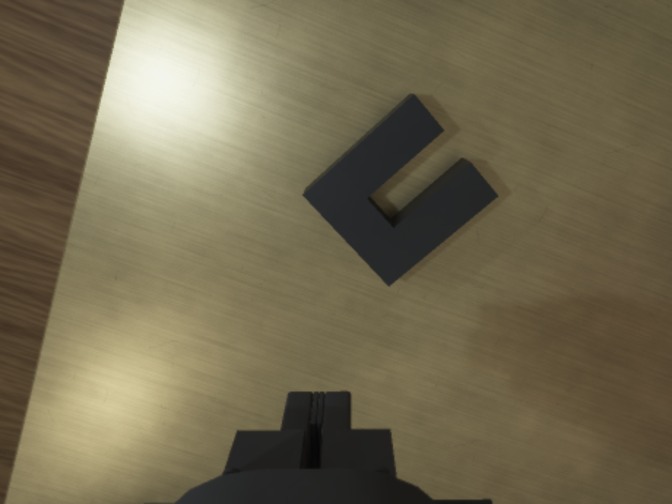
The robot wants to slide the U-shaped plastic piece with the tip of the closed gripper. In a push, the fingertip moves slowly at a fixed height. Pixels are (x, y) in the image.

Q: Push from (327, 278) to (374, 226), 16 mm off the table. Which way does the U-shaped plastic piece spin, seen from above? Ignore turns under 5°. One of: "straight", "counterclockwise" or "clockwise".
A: straight
